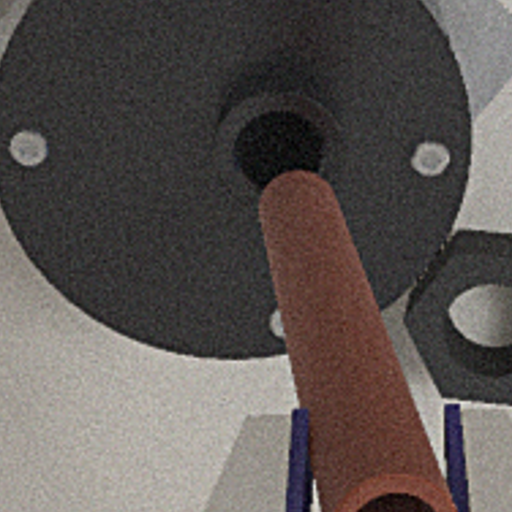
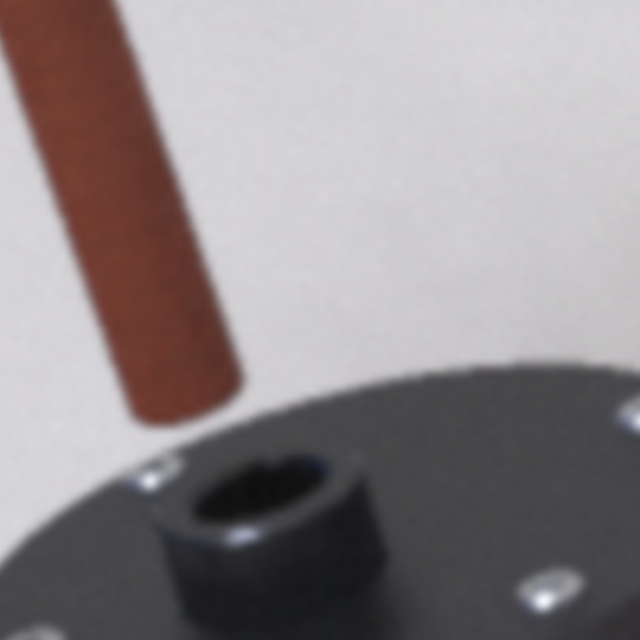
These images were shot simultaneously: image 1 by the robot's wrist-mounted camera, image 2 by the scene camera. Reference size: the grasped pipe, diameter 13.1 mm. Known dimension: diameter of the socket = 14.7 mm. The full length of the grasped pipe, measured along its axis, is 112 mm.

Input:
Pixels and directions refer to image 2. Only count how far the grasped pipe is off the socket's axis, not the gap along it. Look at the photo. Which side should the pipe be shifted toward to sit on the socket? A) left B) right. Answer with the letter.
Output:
B
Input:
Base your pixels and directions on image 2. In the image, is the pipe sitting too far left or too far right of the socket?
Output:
Left
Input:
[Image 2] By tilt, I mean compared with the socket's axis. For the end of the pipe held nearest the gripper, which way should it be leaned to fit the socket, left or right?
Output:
right
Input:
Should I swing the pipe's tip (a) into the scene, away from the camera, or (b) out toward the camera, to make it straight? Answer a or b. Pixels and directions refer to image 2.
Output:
b
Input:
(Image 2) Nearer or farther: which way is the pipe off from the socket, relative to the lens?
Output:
Farther
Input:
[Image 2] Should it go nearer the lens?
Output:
Yes
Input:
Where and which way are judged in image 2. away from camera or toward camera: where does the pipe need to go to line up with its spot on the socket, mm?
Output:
toward camera, 4.6 mm
